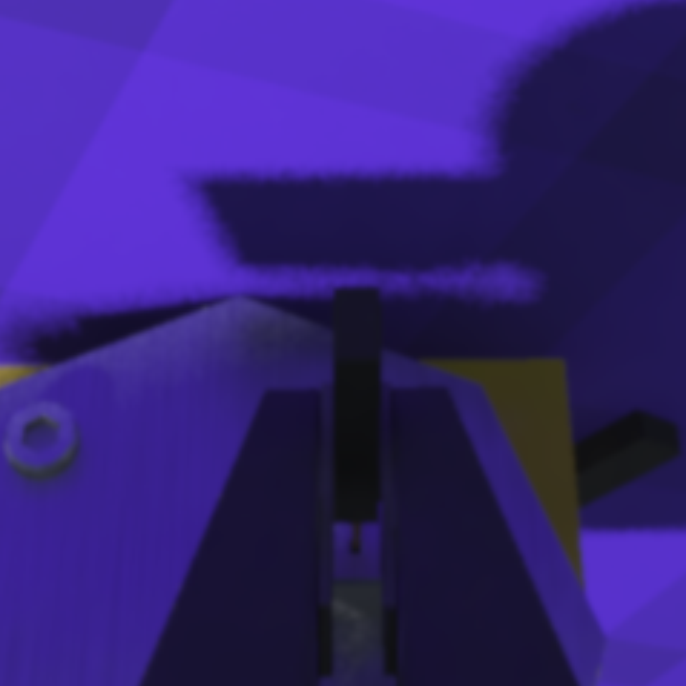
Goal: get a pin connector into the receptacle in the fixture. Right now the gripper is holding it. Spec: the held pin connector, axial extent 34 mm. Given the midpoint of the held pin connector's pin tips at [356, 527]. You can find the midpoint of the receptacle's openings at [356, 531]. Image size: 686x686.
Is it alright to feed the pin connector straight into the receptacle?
Yes. It's lined up and straight, so guide it straight in.

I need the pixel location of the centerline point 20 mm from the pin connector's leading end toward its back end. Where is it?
[356, 416]

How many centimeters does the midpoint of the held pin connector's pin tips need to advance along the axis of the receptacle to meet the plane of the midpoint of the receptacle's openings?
0.10 cm

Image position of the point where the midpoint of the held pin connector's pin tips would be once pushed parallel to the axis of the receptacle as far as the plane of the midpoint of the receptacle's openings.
[356, 533]

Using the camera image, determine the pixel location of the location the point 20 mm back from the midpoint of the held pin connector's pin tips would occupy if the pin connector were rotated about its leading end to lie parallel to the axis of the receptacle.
[355, 416]
